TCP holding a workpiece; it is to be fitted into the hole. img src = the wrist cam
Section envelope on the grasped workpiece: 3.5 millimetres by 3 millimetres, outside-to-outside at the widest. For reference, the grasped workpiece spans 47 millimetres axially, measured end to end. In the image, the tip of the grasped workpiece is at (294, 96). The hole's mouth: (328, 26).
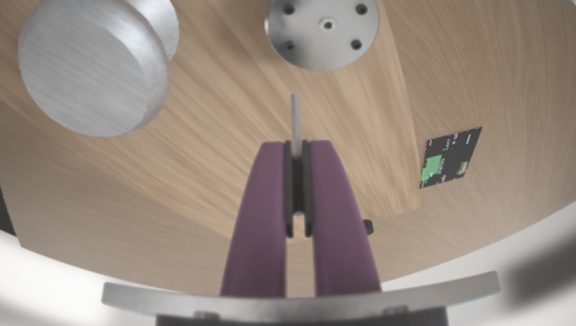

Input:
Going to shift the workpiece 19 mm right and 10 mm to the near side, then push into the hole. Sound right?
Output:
No. Swing the workpiece's back end 4 degrees right, pivoting on its leading end. Then make that move, and slide it straight in.

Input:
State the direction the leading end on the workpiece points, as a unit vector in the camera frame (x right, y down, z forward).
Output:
[-0.01, -0.84, 0.55]

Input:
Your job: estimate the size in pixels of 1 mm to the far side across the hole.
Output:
2.0

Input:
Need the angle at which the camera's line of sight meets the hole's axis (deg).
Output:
29 degrees

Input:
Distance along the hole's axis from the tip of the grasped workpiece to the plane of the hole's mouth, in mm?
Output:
28 mm

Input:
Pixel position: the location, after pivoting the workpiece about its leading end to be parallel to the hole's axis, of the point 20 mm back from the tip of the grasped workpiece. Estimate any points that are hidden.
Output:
(299, 136)
